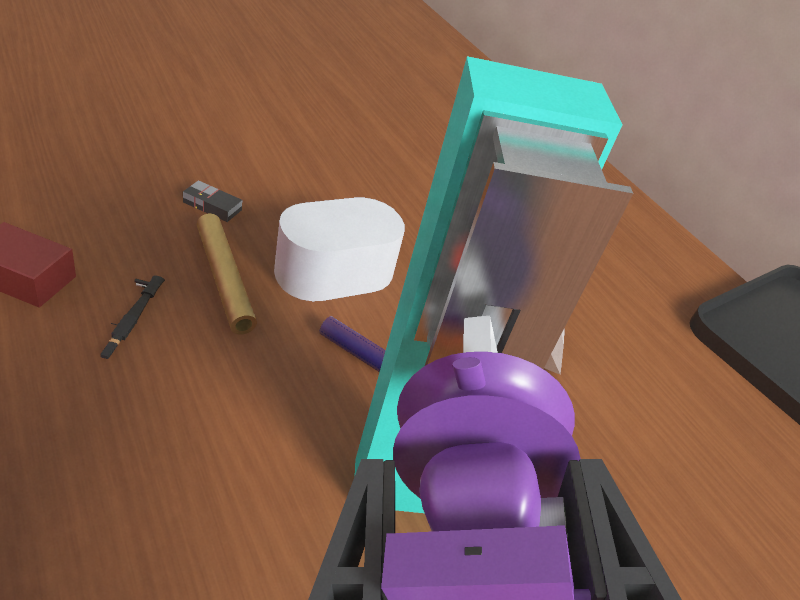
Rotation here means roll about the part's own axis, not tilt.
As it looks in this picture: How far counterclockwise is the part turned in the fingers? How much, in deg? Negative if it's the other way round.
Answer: 13
